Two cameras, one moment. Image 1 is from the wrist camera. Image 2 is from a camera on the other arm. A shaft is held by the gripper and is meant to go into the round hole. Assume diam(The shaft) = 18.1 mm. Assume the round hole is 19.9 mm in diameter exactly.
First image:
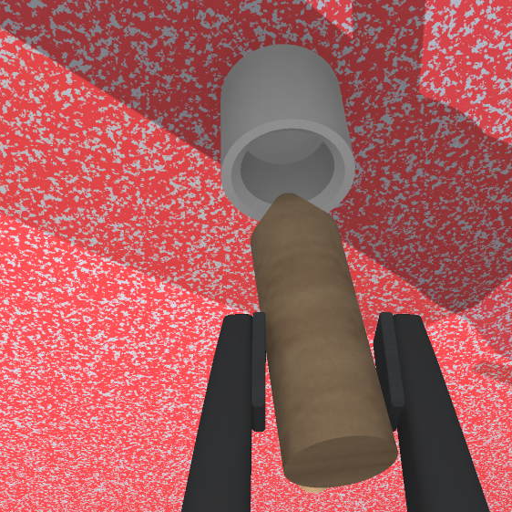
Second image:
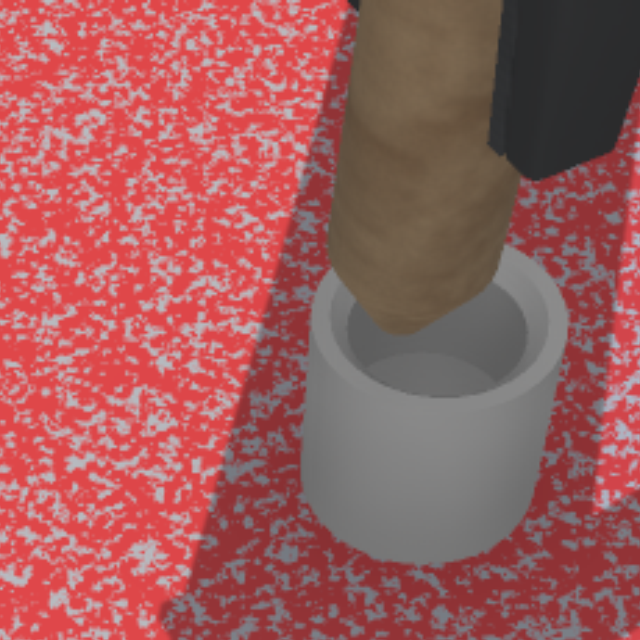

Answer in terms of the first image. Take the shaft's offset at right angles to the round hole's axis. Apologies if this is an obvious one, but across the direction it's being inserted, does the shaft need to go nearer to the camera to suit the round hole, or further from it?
nearer
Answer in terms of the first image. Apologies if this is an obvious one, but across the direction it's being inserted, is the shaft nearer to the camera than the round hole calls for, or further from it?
further
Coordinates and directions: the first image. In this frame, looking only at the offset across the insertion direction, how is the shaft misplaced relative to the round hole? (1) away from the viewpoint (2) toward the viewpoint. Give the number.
1
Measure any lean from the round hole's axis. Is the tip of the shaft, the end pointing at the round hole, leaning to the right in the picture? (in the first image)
No
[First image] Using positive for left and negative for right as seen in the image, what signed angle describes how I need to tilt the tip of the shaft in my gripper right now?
-4°
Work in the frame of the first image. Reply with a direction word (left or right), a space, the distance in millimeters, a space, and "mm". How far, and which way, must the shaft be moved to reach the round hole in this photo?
right 0.8 mm
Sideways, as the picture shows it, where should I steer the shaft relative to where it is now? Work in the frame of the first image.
Further right
